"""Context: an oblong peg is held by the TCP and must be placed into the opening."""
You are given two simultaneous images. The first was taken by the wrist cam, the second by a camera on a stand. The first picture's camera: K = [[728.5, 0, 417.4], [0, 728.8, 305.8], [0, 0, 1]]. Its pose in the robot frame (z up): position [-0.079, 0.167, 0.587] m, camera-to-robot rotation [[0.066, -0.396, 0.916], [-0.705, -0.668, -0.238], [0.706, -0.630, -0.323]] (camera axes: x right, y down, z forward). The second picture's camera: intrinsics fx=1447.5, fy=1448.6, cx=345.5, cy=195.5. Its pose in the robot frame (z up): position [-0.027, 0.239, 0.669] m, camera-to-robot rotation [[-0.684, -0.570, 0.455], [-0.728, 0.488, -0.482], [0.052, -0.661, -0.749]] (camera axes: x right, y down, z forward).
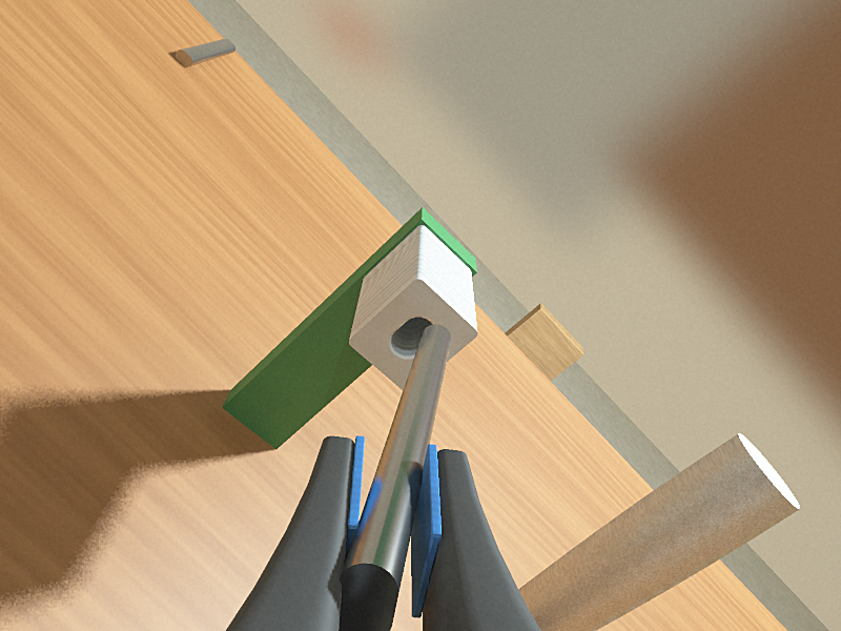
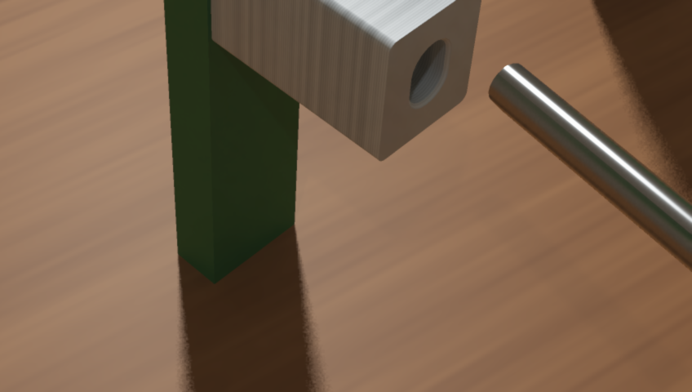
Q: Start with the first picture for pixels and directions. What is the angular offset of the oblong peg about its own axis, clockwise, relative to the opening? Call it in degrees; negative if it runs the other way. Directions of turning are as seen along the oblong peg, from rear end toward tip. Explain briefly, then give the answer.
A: Across its tip, its midline runs from (420, 343) to (449, 349)
Matched to the opening, that would run from (424, 336) to (444, 357)
So it's rolled about 36° counterclockwise
So: -36
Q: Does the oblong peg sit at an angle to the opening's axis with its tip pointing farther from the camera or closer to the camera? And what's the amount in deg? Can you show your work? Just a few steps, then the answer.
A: Tip at (434, 346)
50 mm back along its center line: (402, 465)
If it were straight, that would be at (433, 518)
The difference has a component of 47.6 px closer to the camera
At about 5.69 px/mm, that's 47.6 / 5.69 = 8.4 mm
Its rear end leans asin(8.4 / 50) = 10° that way, so its tip points farther from the camera
So: farther, 10°
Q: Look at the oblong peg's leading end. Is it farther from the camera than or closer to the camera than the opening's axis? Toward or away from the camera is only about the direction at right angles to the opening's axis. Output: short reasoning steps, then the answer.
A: The first picture: tip at (434, 346), opening at (412, 338)
The second picture: tip at (511, 87), opening at (430, 74)
Let g be the gap along the axis, d the offset away from the first picture's camera, and s the offset to the right in the first picture
s ≈ 4.7 mm
In the first picture it looks 1.5 mm out along the axis: 0.47 g + 0.88 d - 0.03 s = 1.5
In the second picture it looks 9.9 mm out along the axis: 0.9 g + 0.43 d - 0.02 s = 9.9
Solving: g = 13.7 mm, d = -5.5 mm
So: closer
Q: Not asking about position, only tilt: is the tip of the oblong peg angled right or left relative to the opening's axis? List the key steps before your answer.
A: Tip at (434, 346)
50 mm back along its center line: (402, 465)
If it were straight, that would be at (433, 518)
The difference has a component of 32.4 px left
At about 7.2 px/mm, that's 32.4 / 7.2 = 4.5 mm
Its rear end leans asin(4.5 / 50) = 5° that way, so its tip points right
So: right
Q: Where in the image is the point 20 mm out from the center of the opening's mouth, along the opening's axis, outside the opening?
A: (409, 385)
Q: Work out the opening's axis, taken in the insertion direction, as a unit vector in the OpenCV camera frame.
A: [0.03, -0.43, 0.90]
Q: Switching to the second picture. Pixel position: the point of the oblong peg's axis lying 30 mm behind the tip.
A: (673, 222)
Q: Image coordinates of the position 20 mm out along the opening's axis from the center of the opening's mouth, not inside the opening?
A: (542, 149)
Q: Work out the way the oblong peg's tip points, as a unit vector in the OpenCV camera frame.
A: [-0.59, -0.58, 0.56]
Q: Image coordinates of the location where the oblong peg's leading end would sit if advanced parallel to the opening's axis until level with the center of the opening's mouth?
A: (433, 36)
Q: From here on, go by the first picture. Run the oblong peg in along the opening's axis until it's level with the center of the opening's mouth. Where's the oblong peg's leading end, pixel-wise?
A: (434, 316)
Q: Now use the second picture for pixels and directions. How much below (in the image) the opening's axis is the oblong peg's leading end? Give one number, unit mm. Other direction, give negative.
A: -4.5
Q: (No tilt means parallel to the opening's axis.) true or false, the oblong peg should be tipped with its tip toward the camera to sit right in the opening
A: true
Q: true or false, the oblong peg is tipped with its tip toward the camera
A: false
